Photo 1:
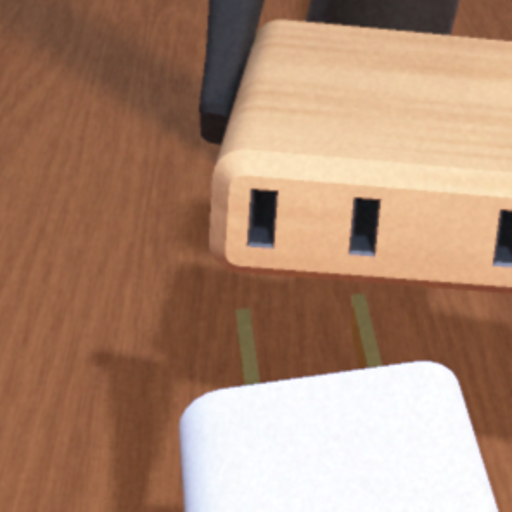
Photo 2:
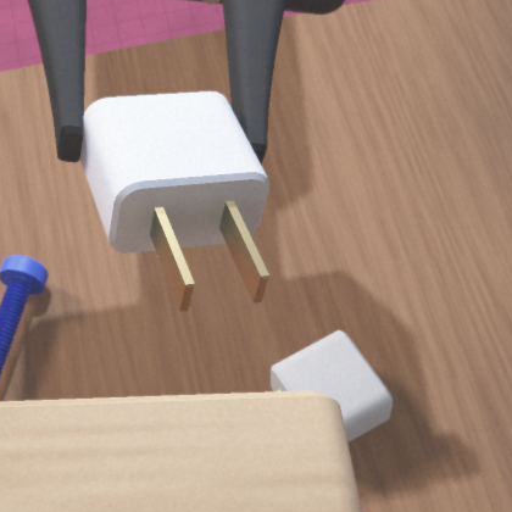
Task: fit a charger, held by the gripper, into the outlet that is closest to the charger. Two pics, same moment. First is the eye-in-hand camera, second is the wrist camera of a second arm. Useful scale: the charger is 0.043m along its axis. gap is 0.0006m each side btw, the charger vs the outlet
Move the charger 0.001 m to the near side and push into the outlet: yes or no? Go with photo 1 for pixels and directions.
No. Swing the charger's tail end 12° left and 4° to the near side, pivoting on its leading end. Roll it 6° clockwise, as seen from its tail end. Then make that move, and push it straight in.

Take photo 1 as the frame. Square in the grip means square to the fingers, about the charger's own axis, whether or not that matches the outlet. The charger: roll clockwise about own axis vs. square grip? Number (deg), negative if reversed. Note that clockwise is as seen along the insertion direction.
1

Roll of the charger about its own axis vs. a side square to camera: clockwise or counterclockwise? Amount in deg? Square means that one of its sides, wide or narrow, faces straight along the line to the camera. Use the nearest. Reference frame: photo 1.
6° clockwise
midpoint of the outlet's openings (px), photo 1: (313, 222)
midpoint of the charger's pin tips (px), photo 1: (301, 322)
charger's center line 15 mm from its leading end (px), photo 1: (317, 410)
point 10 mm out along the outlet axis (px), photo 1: (307, 263)
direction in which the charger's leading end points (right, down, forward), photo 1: [-0.26, -0.46, 0.85]
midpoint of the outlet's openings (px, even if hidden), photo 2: (244, 413)
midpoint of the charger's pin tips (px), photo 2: (225, 295)
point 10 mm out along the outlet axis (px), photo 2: (236, 356)
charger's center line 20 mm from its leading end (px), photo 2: (188, 211)
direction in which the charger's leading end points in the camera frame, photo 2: [0.26, 0.68, -0.68]
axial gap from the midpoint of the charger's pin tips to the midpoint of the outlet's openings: 0.022 m
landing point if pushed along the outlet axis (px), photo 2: (241, 416)
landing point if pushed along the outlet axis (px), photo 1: (316, 227)

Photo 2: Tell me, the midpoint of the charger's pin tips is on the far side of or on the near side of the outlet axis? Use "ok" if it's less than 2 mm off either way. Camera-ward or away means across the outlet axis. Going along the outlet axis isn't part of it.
ok

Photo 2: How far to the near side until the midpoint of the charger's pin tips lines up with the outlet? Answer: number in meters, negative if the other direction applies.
0.001
